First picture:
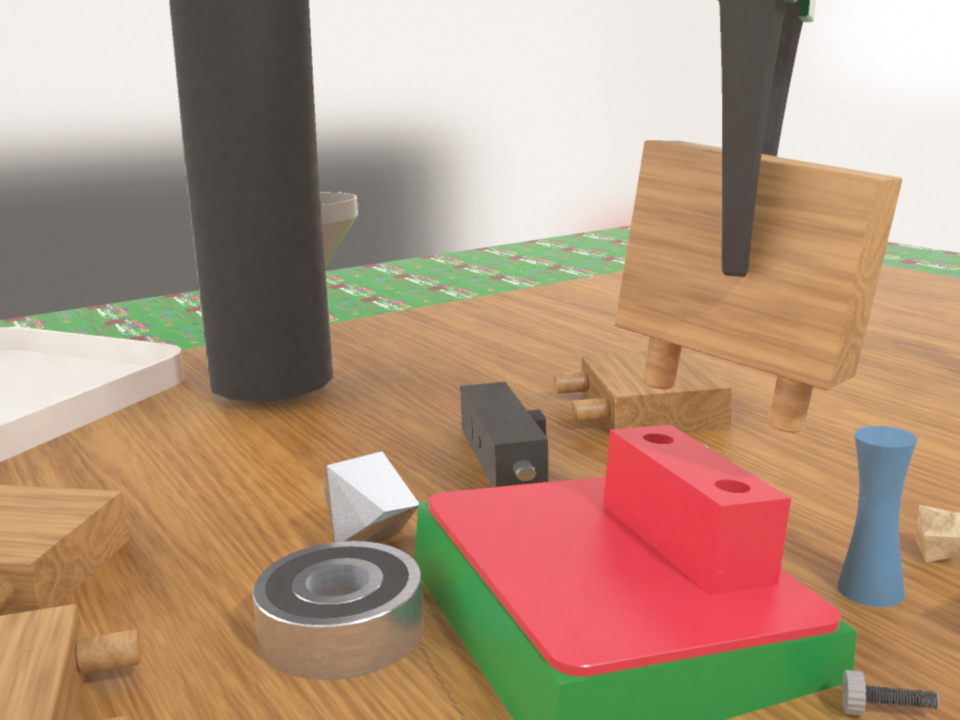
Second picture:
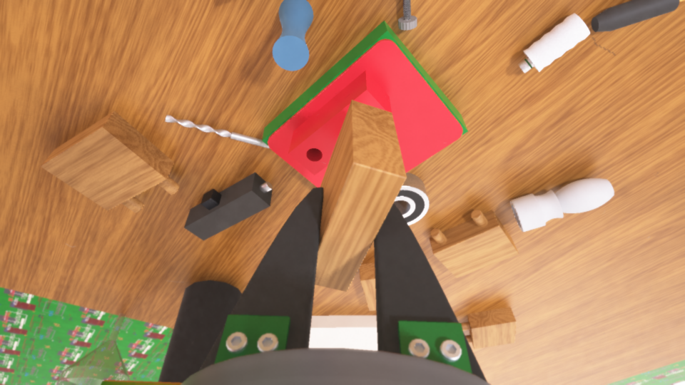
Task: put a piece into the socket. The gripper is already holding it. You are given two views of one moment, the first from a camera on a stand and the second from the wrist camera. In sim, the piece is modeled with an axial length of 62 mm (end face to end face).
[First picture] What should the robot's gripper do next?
Tilt the piece's back end 4 degrees to the left, pivoting on its leading end. Turn it 29 degrees clockwise, as seen from its back end. Shift the piece 4.8 mm to the left and 6.3 mm away from the viewer. Then slide it straight in.
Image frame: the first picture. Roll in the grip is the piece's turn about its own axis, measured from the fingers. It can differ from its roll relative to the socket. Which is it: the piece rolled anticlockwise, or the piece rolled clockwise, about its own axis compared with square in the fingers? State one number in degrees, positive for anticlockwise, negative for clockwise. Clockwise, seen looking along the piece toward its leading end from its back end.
-17
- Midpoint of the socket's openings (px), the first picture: (693,461)
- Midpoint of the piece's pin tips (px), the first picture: (718,404)
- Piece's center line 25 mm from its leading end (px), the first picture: (737,310)
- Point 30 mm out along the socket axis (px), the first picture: (706,352)
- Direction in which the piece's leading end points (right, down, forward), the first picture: [-0.11, 0.95, 0.30]
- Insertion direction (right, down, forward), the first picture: [-0.06, 0.96, 0.27]
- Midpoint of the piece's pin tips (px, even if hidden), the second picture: (348,147)
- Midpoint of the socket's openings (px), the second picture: (338,136)
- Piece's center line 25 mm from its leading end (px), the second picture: (349,176)
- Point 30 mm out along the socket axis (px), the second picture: (336,170)
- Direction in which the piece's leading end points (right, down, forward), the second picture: [0.01, -0.59, 0.80]
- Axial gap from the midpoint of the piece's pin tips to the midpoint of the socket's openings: 18.2 mm
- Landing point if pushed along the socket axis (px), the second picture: (349,127)
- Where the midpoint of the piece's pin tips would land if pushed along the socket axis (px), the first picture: (710,471)
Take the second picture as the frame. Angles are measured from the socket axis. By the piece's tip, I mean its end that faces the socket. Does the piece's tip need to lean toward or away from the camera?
It needs to lean toward the camera.
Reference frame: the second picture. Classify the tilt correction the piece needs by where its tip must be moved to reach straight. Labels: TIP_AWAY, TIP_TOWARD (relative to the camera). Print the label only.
TIP_TOWARD
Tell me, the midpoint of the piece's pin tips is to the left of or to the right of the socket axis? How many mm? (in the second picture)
Right, 5.5 mm
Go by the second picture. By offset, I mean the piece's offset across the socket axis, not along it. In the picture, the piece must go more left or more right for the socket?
More left
